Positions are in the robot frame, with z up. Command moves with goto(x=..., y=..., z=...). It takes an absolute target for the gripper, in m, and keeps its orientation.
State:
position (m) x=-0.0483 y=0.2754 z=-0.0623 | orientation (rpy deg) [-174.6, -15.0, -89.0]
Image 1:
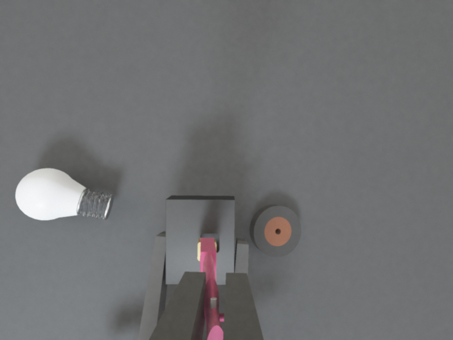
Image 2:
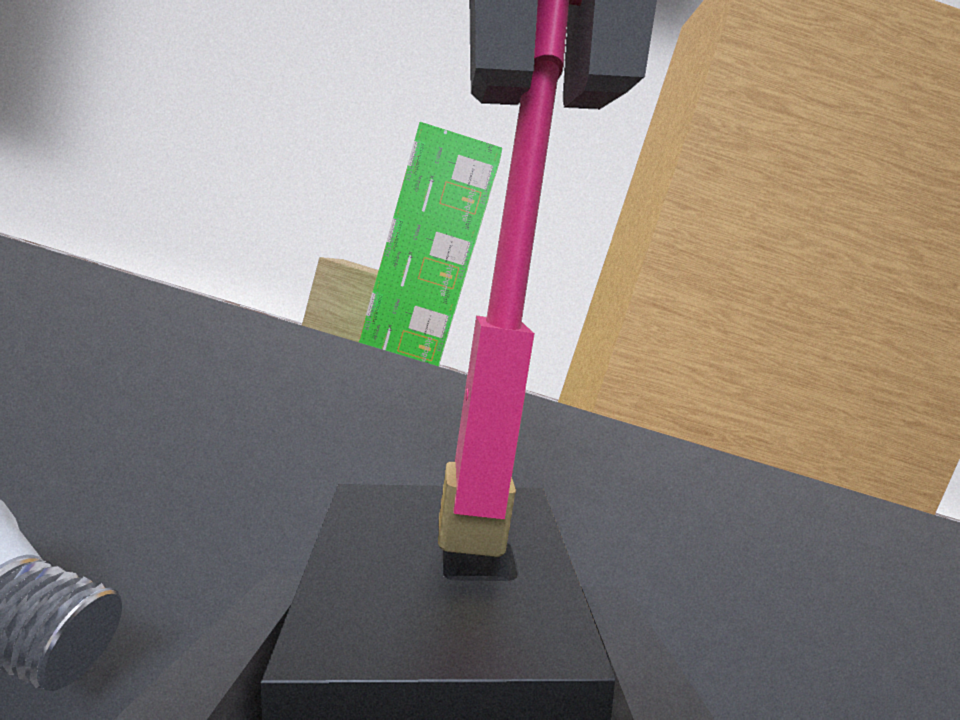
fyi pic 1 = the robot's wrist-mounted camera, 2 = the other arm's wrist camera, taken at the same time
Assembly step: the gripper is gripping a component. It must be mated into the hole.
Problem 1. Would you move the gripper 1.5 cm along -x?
goto(x=-0.0633, y=0.2754, z=-0.0623)
